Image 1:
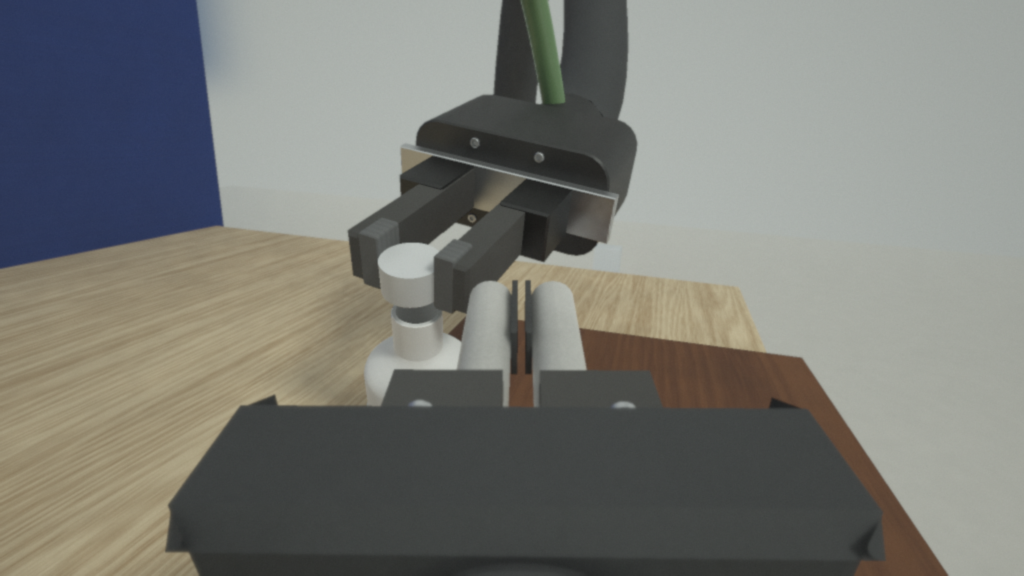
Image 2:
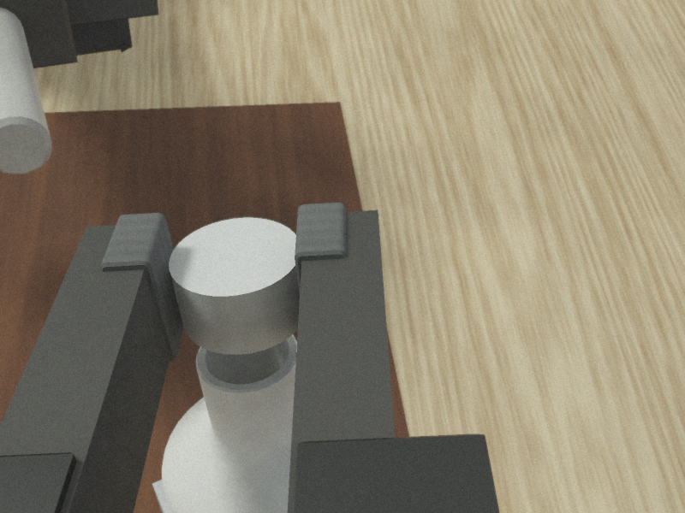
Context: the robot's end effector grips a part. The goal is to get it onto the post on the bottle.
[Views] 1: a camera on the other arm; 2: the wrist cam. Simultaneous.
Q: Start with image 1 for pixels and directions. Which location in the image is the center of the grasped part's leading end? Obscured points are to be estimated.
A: (412, 289)
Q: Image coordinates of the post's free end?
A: (416, 310)
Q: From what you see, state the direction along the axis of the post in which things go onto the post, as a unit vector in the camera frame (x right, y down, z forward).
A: [-0.07, 0.81, 0.58]
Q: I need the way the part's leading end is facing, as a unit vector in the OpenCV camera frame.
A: [-0.06, 0.80, 0.60]
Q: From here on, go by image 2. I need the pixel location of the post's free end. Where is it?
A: (247, 352)
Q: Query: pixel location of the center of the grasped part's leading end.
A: (246, 312)
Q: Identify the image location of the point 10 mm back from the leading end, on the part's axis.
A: (238, 270)
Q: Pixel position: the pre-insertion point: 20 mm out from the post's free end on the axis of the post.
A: (231, 275)
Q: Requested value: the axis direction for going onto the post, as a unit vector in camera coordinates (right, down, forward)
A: [0.07, 0.79, 0.61]
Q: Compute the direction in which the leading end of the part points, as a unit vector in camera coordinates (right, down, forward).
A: [0.07, 0.80, 0.59]
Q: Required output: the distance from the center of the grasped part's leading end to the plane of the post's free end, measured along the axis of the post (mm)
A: 10 mm
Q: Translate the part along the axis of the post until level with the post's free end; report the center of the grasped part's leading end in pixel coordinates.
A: (253, 351)
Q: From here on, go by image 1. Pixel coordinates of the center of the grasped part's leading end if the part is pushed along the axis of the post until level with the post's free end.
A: (413, 310)
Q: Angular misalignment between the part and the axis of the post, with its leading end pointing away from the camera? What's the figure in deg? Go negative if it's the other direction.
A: +1
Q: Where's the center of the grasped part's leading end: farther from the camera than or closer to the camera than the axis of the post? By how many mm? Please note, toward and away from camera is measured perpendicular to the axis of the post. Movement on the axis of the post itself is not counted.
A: 0 mm
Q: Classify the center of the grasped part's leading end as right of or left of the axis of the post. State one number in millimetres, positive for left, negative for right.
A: +1
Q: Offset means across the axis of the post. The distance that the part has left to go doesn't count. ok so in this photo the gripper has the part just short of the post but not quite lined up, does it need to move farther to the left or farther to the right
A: farther to the right
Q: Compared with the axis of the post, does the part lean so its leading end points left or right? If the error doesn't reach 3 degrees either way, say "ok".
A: ok
